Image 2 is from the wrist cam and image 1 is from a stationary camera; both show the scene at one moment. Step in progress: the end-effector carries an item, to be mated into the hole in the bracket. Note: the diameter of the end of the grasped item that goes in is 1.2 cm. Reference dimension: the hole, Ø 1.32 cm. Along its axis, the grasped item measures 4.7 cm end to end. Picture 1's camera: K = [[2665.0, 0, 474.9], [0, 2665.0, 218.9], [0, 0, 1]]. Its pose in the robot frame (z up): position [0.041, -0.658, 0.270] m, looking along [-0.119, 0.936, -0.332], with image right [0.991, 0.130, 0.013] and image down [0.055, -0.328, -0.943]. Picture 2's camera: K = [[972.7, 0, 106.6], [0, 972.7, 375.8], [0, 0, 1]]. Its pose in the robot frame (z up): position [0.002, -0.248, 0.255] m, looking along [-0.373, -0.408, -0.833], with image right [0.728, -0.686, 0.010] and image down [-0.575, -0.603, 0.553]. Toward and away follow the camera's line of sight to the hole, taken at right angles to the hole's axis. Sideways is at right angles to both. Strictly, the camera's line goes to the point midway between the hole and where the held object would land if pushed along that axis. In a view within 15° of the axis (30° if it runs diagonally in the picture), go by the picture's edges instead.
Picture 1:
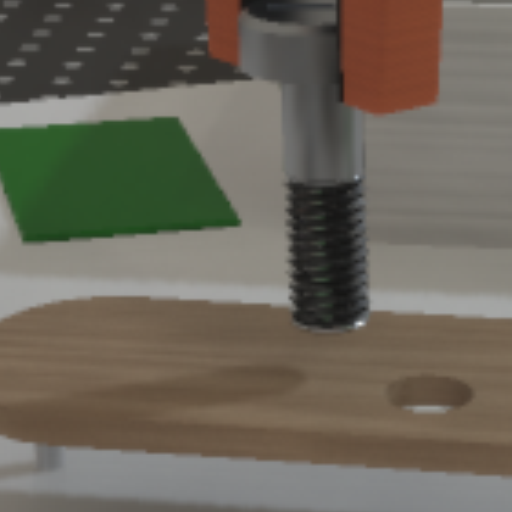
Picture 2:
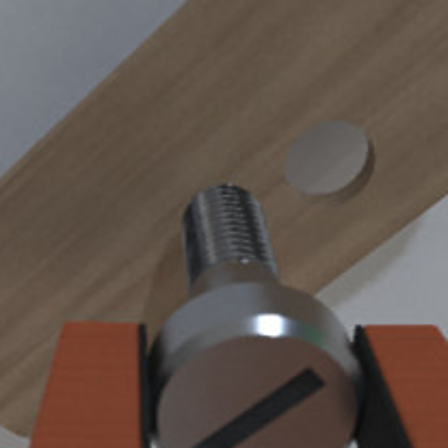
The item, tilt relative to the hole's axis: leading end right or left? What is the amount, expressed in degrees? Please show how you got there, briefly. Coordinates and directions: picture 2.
Leading end at [222, 220]
30 mm back along its center line: [241, 331]
If it were straight, that would be at [250, 328]
The difference has a component of 8.9 px left
At about 8.59 px/mm, that's 8.9 / 8.59 = 1.0 mm
Its back end leans asin(1.0 / 30) = 2° that way, so its leading end points right
=> Right, 2 degrees
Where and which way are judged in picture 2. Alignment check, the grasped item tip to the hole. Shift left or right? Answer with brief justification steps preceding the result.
Leading end at [222, 220], hole at [329, 165]
Gap along the axis ≈ 7.3 mm
Pushed straight in, it lands at [217, 200]
Its miss has a component of 118.0 px left
Scale that way ≈ 6.95 px/mm
Offset = 118.0 / 6.95 = 17.0 mm
=> Right
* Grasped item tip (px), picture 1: [330, 321]
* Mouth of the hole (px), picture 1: [428, 393]
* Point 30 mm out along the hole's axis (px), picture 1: [429, 195]
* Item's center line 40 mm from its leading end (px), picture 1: [320, 55]
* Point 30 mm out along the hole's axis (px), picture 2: [379, 257]
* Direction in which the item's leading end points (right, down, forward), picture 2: [0.02, -0.56, 0.83]
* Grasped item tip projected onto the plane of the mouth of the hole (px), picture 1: [330, 367]
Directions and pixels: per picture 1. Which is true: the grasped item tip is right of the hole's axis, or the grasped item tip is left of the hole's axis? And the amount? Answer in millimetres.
Left, 14.1 mm
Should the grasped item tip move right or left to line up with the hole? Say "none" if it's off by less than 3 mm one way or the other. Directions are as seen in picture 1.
Right
